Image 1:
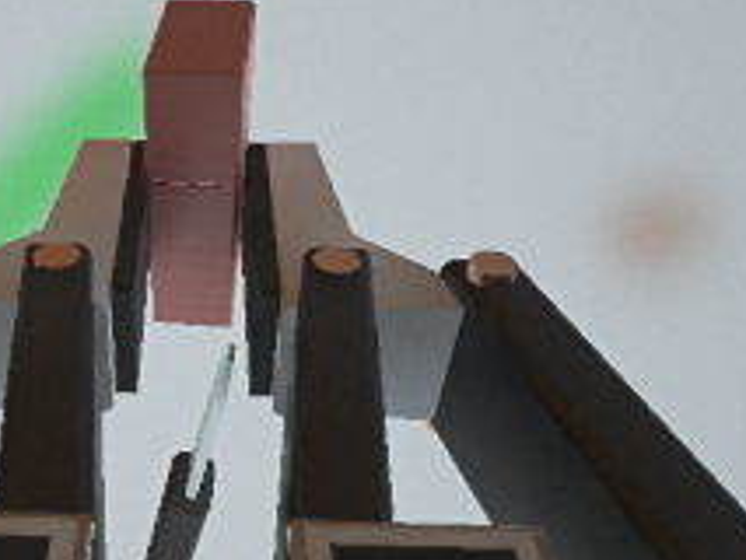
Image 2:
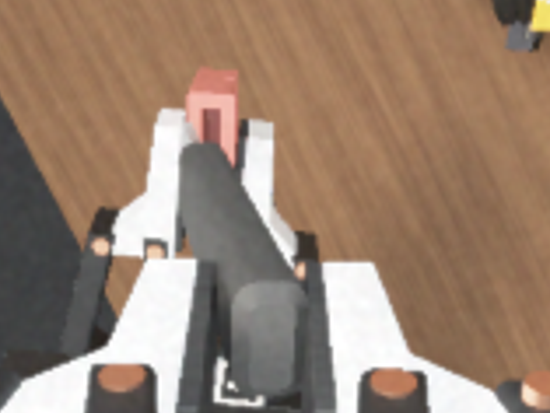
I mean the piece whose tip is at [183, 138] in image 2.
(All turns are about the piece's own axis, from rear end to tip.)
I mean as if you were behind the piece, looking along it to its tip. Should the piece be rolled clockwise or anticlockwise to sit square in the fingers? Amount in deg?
0°

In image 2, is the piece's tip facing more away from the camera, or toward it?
Away

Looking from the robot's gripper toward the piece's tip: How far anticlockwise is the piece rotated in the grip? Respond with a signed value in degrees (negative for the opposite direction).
0
